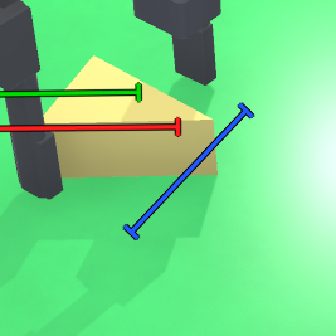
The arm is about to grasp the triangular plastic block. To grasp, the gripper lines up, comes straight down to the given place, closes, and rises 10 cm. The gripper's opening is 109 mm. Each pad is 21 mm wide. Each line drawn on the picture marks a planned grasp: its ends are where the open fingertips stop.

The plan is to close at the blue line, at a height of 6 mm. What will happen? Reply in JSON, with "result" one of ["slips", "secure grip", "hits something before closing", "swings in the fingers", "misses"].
{"result": "secure grip"}
